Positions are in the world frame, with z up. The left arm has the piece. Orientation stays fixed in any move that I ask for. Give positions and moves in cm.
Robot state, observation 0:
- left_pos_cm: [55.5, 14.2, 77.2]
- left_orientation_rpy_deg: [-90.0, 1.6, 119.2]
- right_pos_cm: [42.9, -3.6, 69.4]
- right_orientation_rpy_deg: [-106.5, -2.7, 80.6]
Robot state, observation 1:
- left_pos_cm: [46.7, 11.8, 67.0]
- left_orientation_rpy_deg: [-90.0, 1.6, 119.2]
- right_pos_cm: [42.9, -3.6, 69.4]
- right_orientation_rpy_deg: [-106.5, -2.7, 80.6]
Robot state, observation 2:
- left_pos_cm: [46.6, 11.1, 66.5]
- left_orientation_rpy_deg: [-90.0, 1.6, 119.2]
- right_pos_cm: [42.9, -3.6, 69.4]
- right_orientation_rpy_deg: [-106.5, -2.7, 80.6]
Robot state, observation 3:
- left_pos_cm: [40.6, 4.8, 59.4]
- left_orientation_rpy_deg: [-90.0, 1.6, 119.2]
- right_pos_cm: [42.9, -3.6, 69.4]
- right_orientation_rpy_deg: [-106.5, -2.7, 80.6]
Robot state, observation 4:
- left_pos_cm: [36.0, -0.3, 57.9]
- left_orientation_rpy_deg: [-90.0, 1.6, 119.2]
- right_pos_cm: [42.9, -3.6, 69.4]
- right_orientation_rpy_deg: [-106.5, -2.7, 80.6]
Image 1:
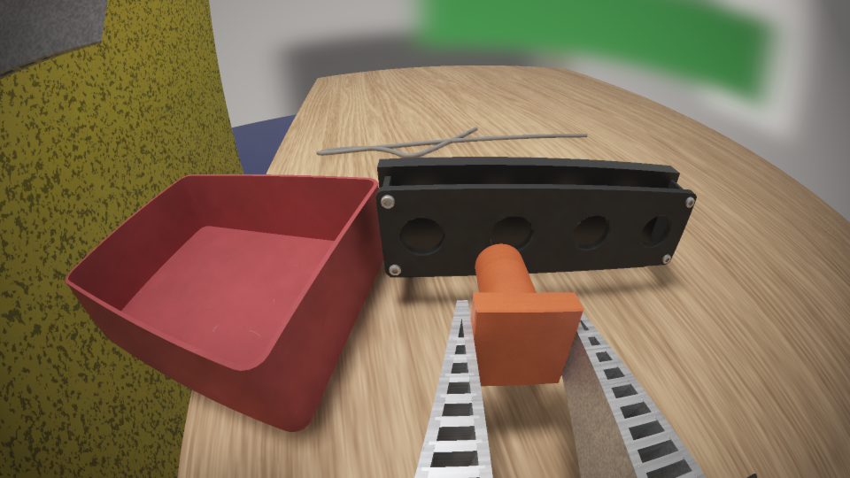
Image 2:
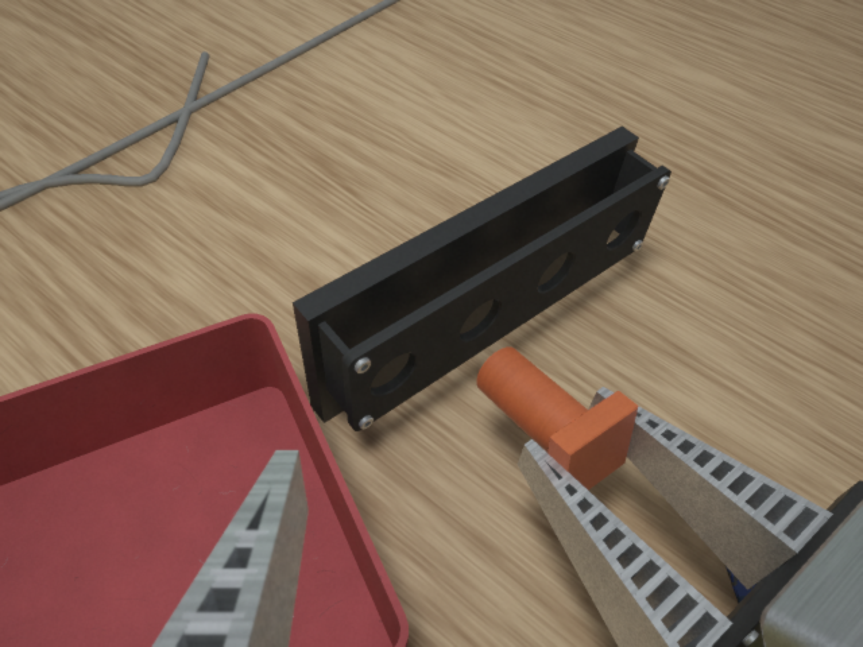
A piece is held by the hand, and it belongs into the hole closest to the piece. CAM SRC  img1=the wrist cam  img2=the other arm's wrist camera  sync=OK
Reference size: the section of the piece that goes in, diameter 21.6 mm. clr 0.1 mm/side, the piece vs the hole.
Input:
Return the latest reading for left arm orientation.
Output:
[-90.0, 1.6, 119.2]
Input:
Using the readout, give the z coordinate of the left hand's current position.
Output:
57.9
